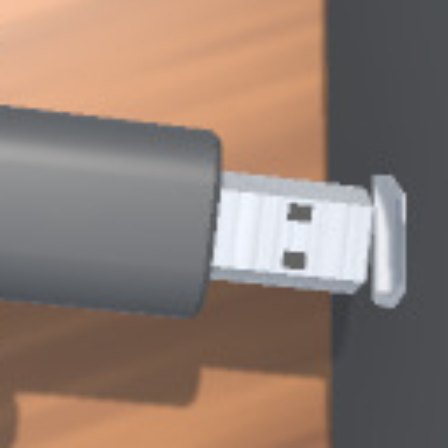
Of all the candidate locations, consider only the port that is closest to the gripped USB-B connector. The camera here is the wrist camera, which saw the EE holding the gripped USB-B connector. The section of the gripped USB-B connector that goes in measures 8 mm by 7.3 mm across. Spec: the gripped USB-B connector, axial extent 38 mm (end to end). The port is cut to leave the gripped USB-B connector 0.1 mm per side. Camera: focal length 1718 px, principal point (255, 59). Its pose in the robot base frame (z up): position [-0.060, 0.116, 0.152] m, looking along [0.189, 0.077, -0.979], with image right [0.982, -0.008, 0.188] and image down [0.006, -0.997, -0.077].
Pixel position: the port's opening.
(389, 241)
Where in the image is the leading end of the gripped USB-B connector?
(359, 240)
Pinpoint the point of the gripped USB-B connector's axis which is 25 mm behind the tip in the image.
(32, 204)
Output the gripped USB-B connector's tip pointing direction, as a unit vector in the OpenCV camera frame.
[0.98, 0.12, 0.18]
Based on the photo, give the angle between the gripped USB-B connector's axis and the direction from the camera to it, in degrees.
75.6°
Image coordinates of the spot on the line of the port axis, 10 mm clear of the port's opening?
(260, 242)
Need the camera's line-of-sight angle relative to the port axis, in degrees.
74.7°
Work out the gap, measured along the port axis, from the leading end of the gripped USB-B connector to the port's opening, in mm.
2 mm
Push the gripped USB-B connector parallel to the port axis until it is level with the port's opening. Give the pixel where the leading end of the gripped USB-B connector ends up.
(386, 240)
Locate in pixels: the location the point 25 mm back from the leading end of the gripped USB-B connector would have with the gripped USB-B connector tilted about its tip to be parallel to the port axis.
(30, 245)
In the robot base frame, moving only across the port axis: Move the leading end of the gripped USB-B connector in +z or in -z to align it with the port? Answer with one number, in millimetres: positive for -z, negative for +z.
-1
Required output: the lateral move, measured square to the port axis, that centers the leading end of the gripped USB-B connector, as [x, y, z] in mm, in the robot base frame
[0.0, 0.0, 0.7]
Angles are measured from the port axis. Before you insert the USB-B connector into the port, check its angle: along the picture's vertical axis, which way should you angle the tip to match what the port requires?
Up
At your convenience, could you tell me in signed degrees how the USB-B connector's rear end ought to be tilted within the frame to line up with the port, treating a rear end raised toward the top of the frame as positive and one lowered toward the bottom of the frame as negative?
-6.8°
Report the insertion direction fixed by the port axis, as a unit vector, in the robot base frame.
[1.00, 0.00, 0.00]
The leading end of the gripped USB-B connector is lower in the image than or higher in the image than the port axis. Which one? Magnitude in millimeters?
0 mm
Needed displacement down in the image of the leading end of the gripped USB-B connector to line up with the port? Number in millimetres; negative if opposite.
0
